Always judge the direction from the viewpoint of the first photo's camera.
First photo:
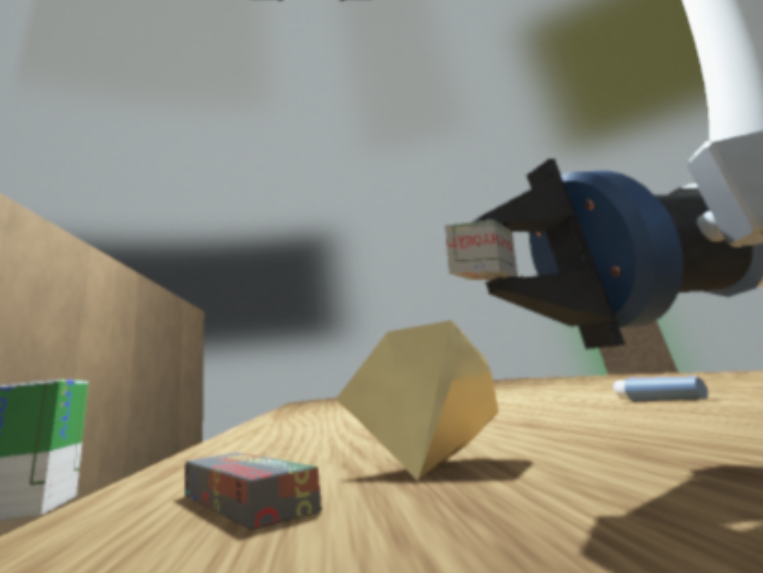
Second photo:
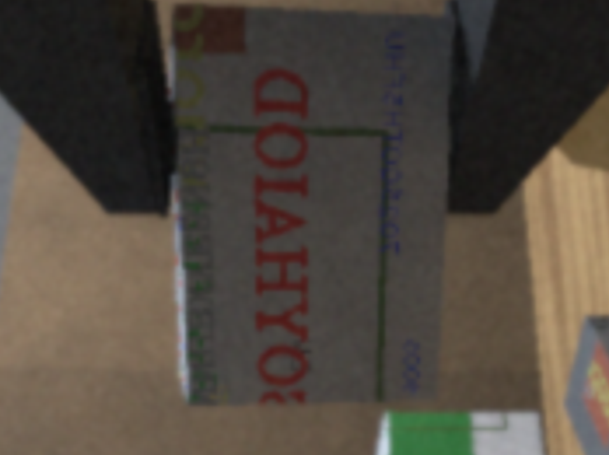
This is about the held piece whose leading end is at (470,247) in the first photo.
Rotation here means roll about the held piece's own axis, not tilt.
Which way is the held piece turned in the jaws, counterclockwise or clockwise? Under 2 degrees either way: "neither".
Clockwise
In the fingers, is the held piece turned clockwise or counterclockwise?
Clockwise
